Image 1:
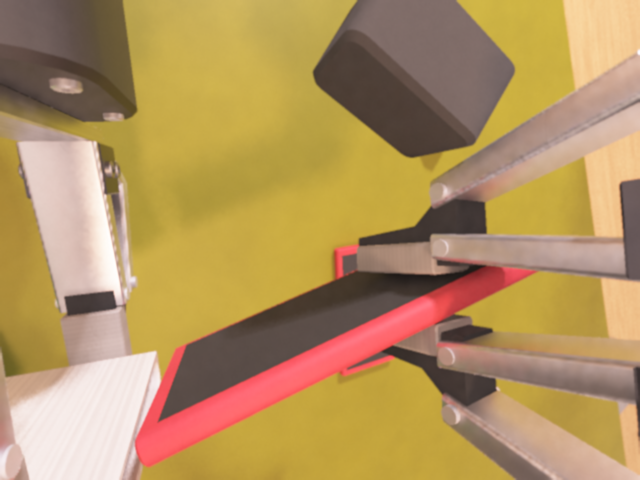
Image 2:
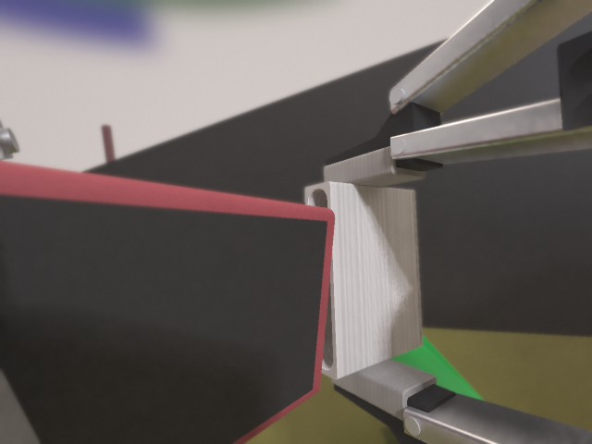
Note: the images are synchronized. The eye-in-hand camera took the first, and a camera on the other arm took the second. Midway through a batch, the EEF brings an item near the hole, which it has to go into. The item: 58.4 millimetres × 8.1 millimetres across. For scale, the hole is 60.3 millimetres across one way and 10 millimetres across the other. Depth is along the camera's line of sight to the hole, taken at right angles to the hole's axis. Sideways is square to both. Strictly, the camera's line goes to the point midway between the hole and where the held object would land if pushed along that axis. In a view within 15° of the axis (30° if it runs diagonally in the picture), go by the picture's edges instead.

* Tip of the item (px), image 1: [164, 393]
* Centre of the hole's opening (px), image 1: [143, 426]
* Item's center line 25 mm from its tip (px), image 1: [242, 357]
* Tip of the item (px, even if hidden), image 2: [318, 299]
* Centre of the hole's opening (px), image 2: [319, 277]
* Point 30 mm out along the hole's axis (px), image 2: [238, 288]
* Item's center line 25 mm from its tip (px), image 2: [263, 315]
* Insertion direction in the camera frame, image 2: [0.82, 0.00, 0.58]
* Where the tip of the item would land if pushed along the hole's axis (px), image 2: [330, 297]
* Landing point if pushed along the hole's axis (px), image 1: [145, 397]
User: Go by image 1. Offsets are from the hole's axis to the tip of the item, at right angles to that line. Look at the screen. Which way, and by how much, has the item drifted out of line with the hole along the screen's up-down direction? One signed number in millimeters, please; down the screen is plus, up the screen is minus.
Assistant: -7.6 mm
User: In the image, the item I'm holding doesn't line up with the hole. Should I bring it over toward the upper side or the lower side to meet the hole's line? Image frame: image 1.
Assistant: lower
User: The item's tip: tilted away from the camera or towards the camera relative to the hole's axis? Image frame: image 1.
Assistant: Away
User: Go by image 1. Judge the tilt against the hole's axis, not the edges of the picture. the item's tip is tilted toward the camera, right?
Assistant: no
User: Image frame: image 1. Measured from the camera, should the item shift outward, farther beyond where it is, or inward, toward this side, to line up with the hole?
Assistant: Inward
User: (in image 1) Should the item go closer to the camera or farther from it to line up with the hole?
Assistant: Closer
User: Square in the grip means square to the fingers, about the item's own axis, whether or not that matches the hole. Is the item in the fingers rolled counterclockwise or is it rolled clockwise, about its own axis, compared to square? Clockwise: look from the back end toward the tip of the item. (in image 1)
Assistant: Counterclockwise
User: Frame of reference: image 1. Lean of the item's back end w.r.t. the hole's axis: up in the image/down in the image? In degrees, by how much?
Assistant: 13° up
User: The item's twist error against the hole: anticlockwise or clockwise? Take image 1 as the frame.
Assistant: The twist error is clockwise.
